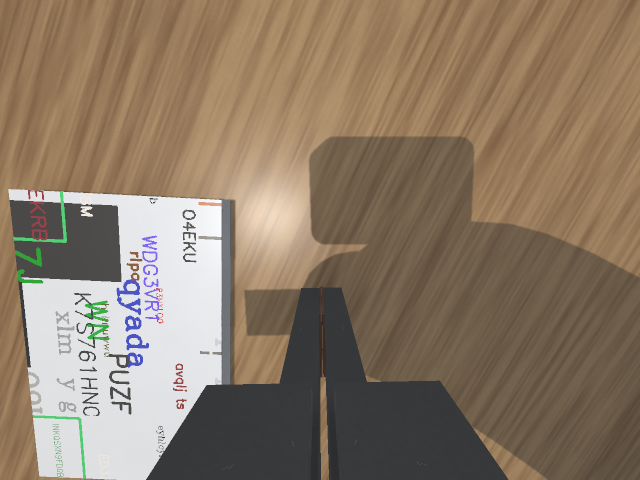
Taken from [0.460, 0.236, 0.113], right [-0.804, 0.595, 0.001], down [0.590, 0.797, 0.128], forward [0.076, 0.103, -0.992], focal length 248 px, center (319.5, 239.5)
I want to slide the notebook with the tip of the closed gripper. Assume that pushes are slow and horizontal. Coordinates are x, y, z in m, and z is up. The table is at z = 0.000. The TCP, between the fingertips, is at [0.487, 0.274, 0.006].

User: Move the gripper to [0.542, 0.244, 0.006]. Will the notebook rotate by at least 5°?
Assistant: No.

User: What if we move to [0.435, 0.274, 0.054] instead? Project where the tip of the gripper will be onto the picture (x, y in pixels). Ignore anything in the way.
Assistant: [490, 272]
